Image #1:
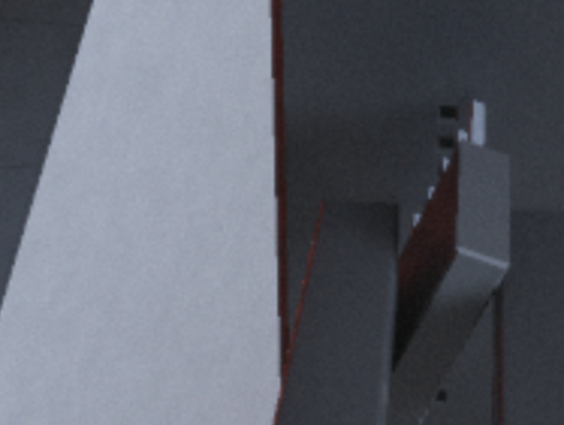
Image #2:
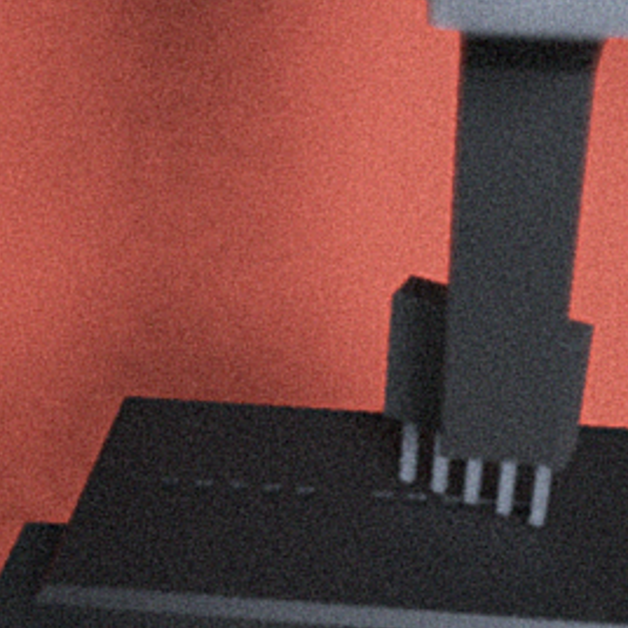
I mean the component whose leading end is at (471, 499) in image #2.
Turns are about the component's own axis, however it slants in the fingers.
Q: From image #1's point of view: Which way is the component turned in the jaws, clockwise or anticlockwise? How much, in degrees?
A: clockwise, 20.5°

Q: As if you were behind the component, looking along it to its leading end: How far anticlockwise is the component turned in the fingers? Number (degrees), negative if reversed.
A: -20.5

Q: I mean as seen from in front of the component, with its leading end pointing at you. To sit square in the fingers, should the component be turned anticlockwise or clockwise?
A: clockwise
